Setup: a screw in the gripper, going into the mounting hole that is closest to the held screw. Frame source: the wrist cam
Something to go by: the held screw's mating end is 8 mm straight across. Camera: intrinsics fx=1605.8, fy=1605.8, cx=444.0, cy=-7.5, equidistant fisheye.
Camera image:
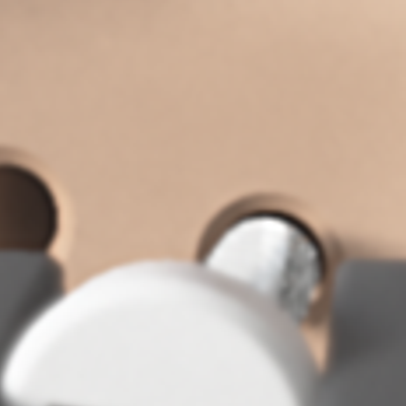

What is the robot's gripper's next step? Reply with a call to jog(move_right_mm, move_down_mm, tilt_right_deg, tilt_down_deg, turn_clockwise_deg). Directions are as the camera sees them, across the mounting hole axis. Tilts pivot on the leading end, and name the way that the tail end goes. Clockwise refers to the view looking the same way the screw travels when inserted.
jog(0.0, 0.0, 0, 0, 0)
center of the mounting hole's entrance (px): [269, 267]
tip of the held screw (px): [266, 271]
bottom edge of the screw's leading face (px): [267, 321]
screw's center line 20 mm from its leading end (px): [231, 324]
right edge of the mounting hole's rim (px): [325, 267]
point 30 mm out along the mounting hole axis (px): [213, 353]
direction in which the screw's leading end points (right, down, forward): [0.00, 0.00, 1.00]
